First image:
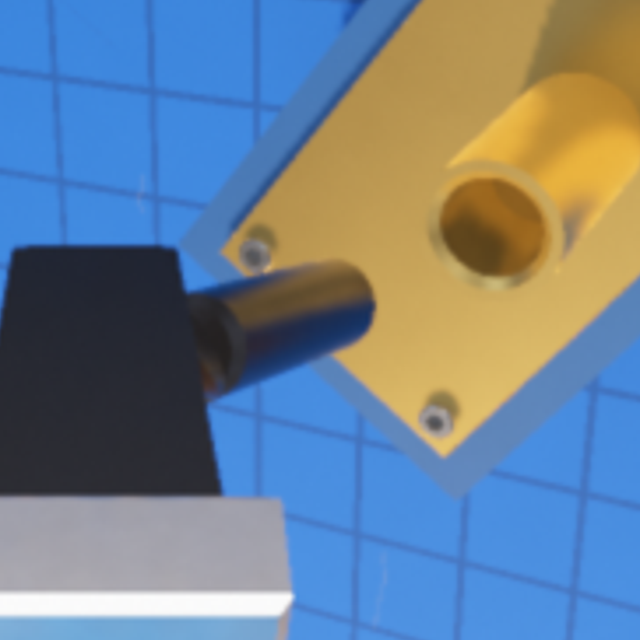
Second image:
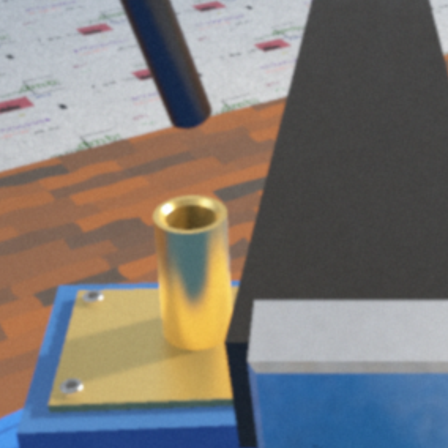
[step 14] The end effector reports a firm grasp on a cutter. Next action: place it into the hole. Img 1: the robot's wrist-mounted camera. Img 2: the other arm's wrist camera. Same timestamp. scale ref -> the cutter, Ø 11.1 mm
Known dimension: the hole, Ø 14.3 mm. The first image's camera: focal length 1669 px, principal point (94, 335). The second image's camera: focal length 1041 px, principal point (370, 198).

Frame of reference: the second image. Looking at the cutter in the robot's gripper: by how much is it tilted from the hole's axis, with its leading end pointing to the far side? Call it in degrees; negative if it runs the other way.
8
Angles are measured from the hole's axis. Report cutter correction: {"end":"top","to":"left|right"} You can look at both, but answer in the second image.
{"end":"top","to":"right"}
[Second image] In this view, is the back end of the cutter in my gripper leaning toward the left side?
Yes
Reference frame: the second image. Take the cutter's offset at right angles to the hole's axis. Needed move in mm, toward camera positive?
-8 mm
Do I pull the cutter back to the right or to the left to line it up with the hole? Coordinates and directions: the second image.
left
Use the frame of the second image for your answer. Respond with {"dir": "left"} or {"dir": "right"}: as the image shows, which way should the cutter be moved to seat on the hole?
{"dir": "left"}
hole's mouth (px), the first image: (488, 231)
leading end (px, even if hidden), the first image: (333, 303)
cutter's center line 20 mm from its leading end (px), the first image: (268, 324)
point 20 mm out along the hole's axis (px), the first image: (433, 289)
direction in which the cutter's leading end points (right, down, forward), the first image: [0.48, -0.13, 0.87]
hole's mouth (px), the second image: (190, 213)
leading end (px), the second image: (192, 118)
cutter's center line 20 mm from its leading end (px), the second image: (166, 53)
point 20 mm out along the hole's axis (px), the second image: (186, 149)
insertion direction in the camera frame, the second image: [-0.03, 0.86, 0.50]
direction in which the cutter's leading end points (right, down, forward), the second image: [0.21, 0.75, 0.63]
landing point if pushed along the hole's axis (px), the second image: (199, 227)
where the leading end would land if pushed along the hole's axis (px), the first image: (432, 208)
